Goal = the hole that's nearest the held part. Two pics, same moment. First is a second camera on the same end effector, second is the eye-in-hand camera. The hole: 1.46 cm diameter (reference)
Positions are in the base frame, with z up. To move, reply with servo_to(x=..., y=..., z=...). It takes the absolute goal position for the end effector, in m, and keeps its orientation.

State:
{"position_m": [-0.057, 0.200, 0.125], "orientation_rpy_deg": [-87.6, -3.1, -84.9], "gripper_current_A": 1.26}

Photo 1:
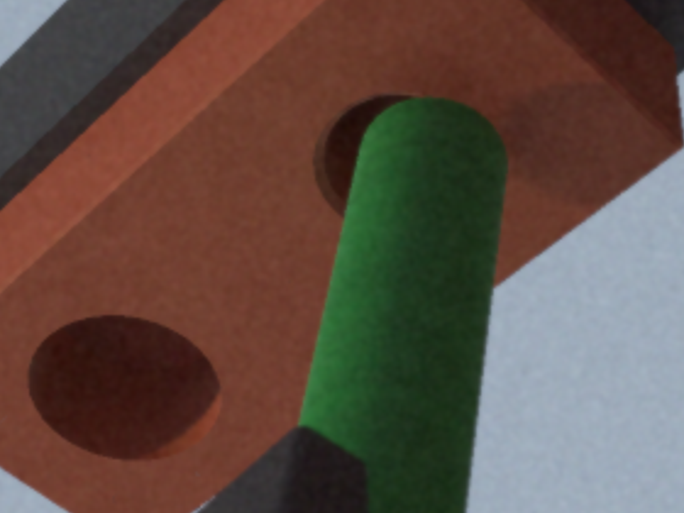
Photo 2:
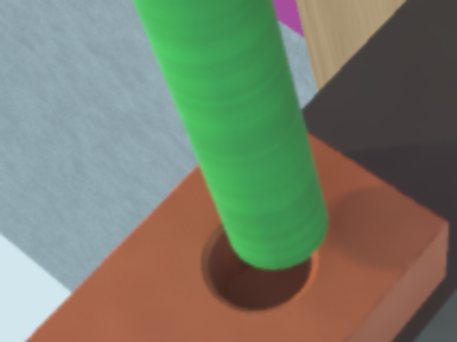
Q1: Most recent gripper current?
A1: 1.26 A
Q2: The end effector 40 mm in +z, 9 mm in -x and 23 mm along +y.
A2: servo_to(x=-0.066, y=0.223, z=0.165)
